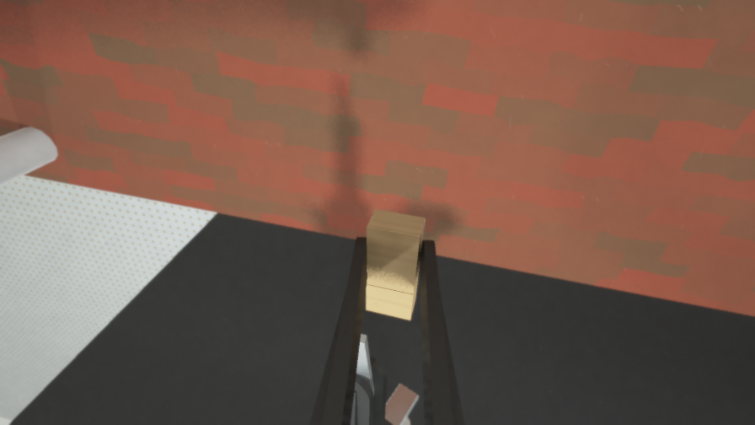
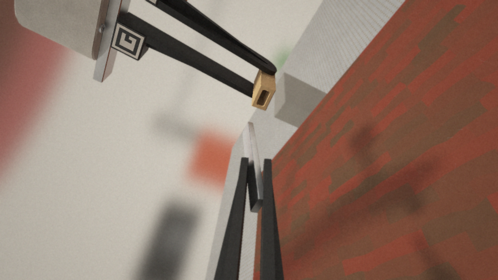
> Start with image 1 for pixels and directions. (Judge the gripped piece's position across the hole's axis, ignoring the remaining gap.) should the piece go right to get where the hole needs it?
yes
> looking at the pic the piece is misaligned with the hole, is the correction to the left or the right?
to the right
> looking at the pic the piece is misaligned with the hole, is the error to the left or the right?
to the left
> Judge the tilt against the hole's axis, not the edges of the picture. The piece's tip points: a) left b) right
a
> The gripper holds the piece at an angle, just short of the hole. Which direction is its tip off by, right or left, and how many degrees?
Left, 4 degrees
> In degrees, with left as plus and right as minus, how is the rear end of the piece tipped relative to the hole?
-4°
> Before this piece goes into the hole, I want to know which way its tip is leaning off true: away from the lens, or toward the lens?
Toward the lens
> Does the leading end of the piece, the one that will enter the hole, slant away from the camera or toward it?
toward
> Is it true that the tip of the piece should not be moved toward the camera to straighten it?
Yes
